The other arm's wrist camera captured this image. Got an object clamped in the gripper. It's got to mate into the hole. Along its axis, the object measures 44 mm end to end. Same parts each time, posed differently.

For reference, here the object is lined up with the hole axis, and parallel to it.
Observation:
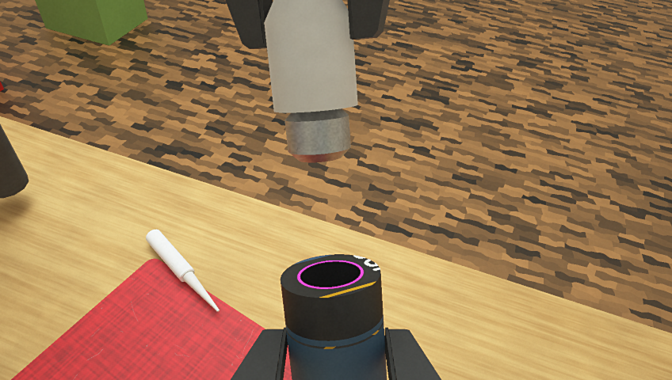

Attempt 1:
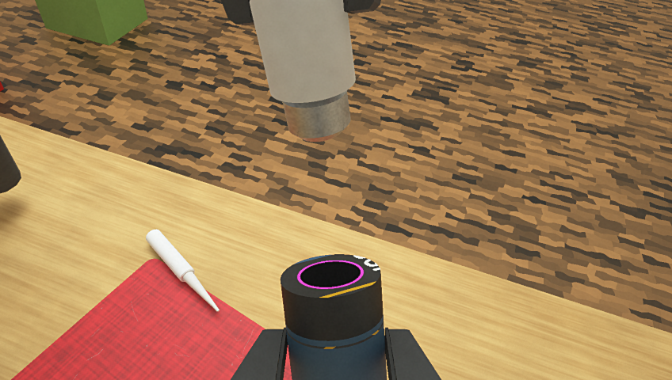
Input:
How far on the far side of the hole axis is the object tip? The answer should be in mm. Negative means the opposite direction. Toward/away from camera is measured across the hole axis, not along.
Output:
2.3

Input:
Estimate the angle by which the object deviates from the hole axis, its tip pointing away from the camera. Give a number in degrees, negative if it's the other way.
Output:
20

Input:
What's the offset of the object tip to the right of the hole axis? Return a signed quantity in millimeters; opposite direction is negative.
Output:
0.8

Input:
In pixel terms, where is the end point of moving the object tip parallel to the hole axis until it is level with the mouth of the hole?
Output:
(332, 270)

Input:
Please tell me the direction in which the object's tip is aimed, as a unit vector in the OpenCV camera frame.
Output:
[0.14, 0.82, 0.56]

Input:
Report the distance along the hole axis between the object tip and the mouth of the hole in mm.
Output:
42.5 mm

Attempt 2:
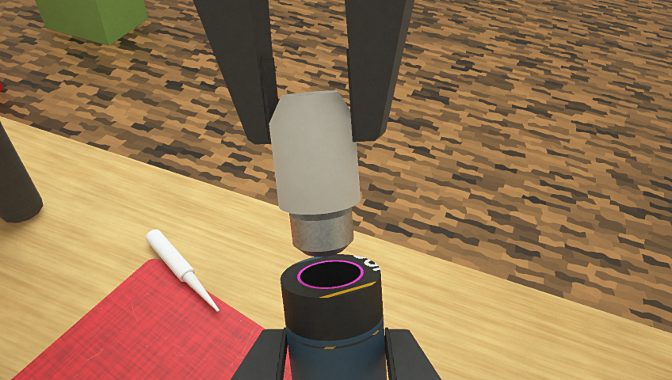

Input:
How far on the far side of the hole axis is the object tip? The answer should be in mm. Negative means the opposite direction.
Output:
-3.6

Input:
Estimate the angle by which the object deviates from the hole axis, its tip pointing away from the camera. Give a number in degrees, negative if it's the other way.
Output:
0

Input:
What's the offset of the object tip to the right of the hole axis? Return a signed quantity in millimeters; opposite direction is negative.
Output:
-1.2

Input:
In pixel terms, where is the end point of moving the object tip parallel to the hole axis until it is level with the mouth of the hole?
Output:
(326, 279)

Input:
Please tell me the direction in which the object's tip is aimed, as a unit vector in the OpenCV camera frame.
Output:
[0.08, 0.96, 0.26]

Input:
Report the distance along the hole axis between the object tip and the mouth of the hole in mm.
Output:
9.7 mm

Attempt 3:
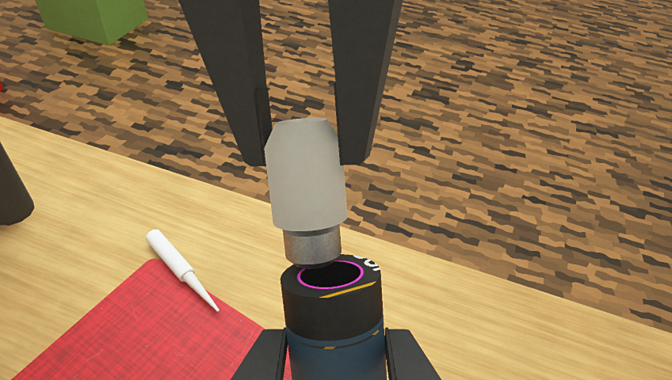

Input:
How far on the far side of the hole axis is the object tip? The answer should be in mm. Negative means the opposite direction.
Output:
7.6

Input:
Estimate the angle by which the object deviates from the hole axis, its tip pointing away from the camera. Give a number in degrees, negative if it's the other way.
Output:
0

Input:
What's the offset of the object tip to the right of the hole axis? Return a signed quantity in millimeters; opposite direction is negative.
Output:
-4.5

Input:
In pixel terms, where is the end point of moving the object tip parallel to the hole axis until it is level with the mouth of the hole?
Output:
(314, 265)

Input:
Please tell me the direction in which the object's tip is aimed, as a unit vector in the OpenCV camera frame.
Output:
[0.08, 0.96, 0.25]

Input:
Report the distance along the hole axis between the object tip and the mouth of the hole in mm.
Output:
1.4 mm

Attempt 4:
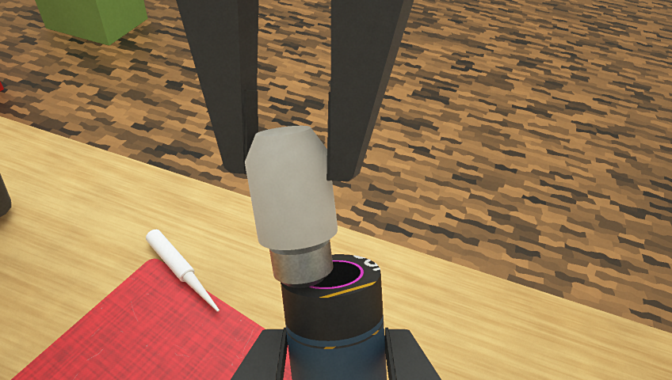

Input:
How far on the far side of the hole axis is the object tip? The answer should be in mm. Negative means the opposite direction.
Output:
-1.9

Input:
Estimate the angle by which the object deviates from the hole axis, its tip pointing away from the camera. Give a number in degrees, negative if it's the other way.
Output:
1

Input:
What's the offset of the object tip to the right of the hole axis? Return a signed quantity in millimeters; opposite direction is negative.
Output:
-7.8

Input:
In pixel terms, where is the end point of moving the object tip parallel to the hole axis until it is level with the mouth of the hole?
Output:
(304, 279)

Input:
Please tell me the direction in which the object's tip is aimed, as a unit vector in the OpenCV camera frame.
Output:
[0.11, 0.95, 0.28]

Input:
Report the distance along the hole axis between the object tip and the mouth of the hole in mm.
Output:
0.4 mm

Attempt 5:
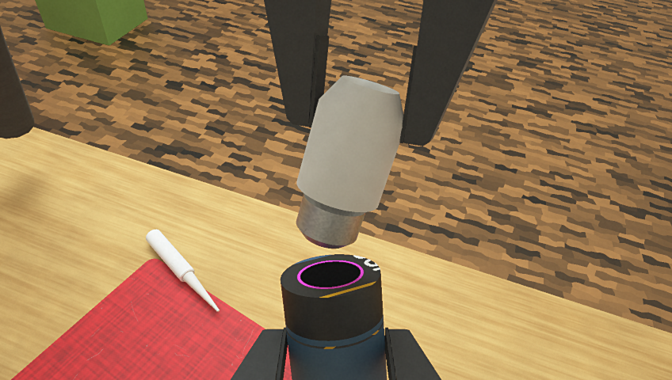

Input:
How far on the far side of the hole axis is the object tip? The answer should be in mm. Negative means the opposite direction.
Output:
-5.9

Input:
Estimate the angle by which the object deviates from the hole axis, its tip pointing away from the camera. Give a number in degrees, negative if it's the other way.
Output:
7

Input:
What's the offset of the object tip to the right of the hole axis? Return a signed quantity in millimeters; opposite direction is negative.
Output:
-0.9

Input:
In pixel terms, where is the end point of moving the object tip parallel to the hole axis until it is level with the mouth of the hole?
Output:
(328, 282)

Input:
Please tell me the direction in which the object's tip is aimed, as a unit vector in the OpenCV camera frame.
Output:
[-0.27, 0.90, 0.34]

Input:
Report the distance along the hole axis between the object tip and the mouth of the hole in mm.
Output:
13.9 mm

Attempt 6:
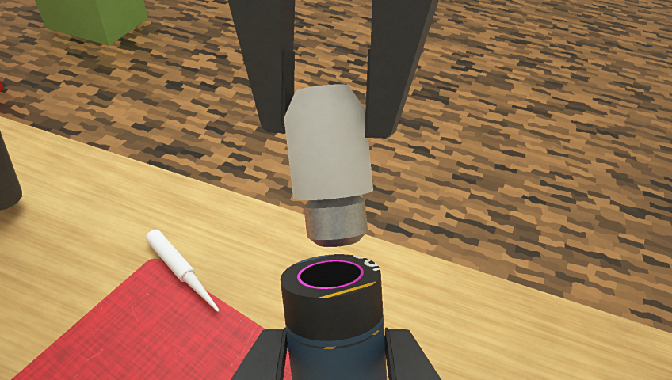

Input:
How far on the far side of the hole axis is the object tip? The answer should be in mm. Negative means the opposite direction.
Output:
-2.5

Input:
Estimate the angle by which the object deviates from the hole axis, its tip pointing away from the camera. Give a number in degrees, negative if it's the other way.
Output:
-9

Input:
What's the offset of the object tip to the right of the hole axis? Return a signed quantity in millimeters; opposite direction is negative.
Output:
3.1

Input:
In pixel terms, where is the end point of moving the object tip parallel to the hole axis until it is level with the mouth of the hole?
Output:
(341, 276)

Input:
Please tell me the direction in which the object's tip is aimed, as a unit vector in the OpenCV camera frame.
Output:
[0.10, 0.99, 0.10]

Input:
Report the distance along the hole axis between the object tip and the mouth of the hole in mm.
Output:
10.8 mm

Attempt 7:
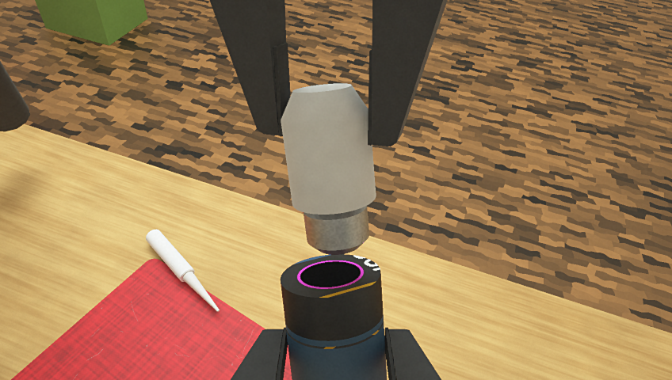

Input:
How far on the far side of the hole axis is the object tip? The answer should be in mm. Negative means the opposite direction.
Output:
-5.7

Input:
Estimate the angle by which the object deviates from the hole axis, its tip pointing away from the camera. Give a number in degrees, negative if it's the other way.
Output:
4

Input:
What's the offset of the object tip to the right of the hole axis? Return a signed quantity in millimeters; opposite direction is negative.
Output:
3.2

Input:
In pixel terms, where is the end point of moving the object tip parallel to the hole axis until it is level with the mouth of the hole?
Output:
(341, 281)

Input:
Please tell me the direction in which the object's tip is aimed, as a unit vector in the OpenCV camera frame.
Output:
[0.10, 0.94, 0.32]

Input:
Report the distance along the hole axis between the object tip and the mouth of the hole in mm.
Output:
11.2 mm
